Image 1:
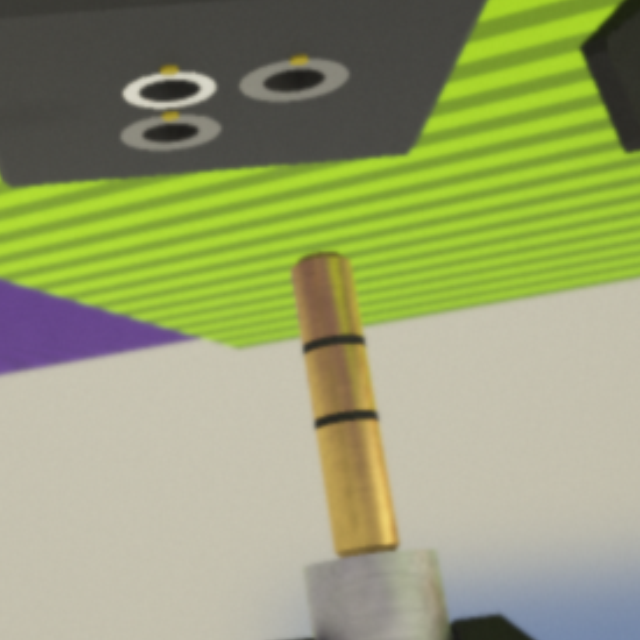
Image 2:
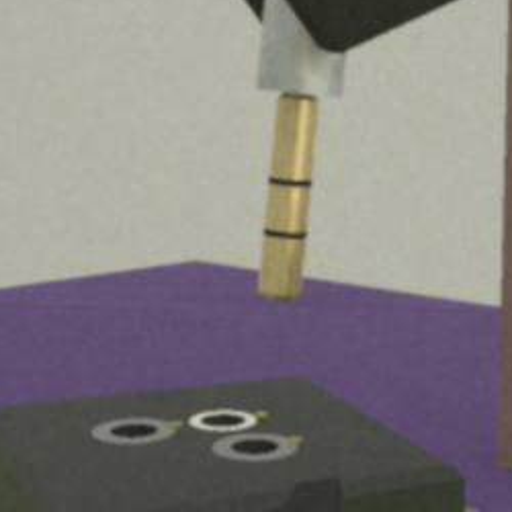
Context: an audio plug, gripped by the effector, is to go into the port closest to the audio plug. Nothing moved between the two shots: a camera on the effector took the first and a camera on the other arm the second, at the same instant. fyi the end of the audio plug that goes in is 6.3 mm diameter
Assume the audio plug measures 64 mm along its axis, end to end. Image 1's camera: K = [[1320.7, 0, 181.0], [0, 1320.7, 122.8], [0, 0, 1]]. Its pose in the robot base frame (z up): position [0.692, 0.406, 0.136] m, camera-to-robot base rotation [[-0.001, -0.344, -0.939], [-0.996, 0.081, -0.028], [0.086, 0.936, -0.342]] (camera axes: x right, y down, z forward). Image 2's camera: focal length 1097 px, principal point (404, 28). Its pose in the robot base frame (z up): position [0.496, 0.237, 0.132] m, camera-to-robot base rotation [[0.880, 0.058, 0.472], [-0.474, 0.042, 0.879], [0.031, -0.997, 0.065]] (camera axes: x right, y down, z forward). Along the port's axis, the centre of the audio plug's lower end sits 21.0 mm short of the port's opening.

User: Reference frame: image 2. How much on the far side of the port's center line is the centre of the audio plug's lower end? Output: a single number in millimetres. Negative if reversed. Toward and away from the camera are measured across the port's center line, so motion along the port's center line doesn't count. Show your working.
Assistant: Image 2: tip at (278, 297), port at (254, 446)
Image 1: tip at (319, 257), port at (294, 80)
Let g be the gap along the axis, d the offset away from image 2's camera, and s the offset to the right in image 2
s ≈ 2.6 mm
In image 2 it looks 20.4 mm out along the axis: 0.95 g + 0.3 d = 20.4
In image 1 it looks 0.3 mm across the axis (right is positive): -0.88 d + 0.48 s = 0.3
Solving: g = 21.1 mm, d = 1.1 mm
So: 1.1
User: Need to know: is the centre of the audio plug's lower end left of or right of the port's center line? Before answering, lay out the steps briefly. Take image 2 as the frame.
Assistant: Tip at (278, 297), port at (254, 446)
Gap along the axis ≈ 21.0 mm
Pushed straight in, it lands at (273, 444)
Its miss has a component of 18.3 px right
Scale that way ≈ 6.97 px/mm
Offset = 18.3 / 6.97 = 2.6 mm
So: Right
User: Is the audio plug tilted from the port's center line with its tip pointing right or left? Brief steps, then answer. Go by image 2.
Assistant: Tip at (278, 297)
30 mm back along its center line: (299, 93)
If it were straight, that would be at (286, 92)
The difference has a component of 12.5 px right
At about 6.78 px/mm, that's 12.5 / 6.78 = 1.8 mm
Its back end leans asin(1.8 / 30) = 3° that way, so its tip points left
So: Left
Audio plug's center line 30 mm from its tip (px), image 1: (369, 559)
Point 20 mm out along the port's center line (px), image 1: (315, 255)
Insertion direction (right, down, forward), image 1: [-0.09, -0.94, 0.34]
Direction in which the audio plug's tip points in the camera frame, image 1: [-0.12, -0.91, 0.39]
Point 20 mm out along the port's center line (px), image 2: (260, 306)
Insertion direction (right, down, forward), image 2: [-0.03, 1.00, -0.06]
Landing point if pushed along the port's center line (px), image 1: (295, 70)
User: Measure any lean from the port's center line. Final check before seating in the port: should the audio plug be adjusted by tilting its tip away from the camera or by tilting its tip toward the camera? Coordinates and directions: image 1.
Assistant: It should be adjusted by tilting its tip 3° toward the camera.
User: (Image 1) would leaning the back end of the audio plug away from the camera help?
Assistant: yes
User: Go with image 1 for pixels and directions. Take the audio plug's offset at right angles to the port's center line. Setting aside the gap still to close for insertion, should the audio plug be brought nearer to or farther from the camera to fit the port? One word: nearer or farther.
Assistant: farther
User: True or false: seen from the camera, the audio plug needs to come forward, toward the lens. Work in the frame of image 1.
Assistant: False
